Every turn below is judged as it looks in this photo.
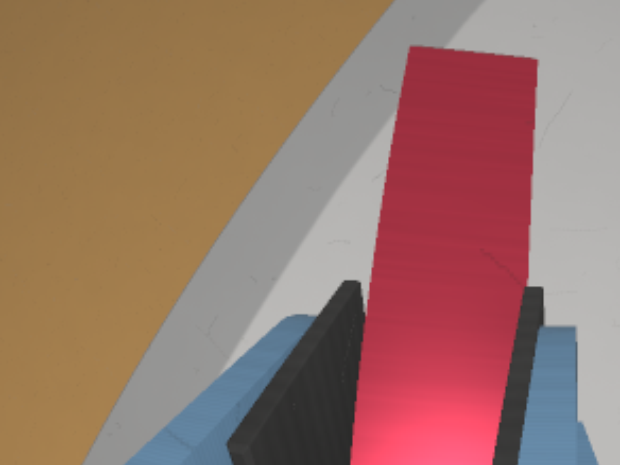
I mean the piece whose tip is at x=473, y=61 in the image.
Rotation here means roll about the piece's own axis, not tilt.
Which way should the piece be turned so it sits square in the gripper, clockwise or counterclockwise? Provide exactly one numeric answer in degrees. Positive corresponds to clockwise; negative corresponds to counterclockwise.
-11
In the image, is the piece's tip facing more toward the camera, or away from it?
away
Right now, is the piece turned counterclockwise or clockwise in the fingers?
clockwise
